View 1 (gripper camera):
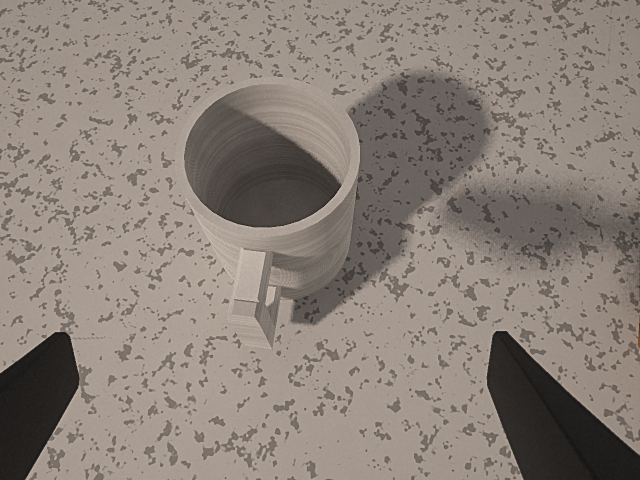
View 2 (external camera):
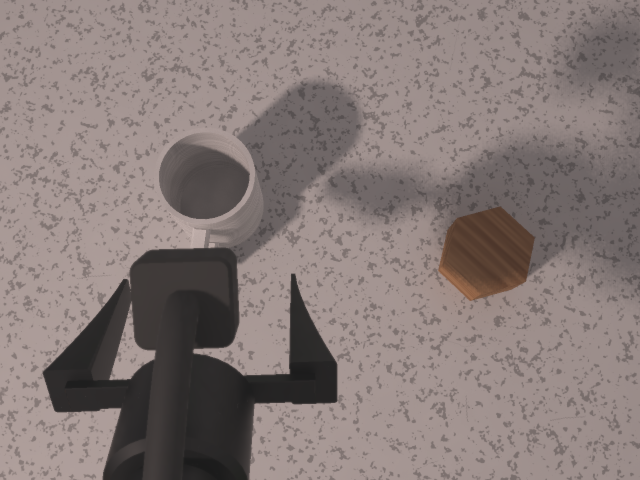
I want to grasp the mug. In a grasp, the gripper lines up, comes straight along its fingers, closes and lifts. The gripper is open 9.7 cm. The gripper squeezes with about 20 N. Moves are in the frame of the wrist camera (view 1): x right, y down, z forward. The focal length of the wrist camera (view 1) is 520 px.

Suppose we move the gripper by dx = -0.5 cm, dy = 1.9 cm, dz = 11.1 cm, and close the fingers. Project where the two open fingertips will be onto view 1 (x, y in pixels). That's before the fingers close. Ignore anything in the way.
(180, 343) and (397, 343)

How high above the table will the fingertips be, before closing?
1.8 cm

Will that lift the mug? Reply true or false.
true

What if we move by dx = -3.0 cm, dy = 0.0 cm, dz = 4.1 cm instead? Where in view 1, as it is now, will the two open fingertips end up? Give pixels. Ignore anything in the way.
(40, 327) and (349, 326)

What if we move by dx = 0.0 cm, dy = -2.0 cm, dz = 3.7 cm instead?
(132, 264) and (449, 263)

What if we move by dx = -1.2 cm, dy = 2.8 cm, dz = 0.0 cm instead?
(22, 476) and (436, 476)

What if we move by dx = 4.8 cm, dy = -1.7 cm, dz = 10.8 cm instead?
(299, 263) and (519, 263)

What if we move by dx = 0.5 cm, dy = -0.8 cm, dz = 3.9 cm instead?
(148, 304) and (463, 303)

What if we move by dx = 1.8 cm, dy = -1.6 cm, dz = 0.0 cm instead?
(152, 291) and (567, 289)
